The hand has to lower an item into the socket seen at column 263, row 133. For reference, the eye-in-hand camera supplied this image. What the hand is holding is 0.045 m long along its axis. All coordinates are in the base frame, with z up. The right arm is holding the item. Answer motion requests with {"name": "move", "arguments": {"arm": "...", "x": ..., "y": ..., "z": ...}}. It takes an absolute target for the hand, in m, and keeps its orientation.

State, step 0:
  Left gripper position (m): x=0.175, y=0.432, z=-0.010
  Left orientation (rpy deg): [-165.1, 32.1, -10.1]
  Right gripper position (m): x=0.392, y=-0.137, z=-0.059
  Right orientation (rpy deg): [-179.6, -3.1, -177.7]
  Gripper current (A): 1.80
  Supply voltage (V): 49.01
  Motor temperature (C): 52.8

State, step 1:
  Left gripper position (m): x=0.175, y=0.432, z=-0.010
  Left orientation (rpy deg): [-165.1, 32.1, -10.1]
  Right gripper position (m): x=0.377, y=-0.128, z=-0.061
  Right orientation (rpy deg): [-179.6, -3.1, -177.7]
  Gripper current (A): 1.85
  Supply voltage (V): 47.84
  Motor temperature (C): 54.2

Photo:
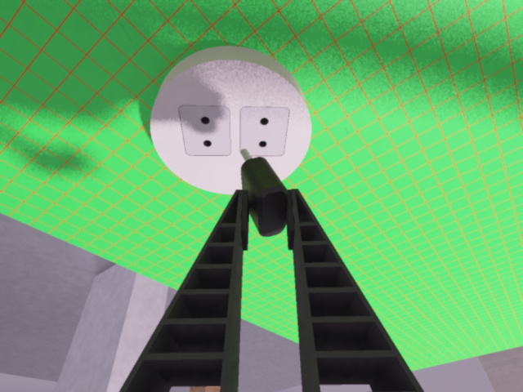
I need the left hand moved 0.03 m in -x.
{"name": "move", "arguments": {"arm": "left", "x": 0.145, "y": 0.432, "z": -0.010}}
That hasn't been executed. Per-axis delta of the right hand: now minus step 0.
x=-0.015, y=0.009, z=-0.002
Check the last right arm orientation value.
[-179.6, -3.1, -177.7]
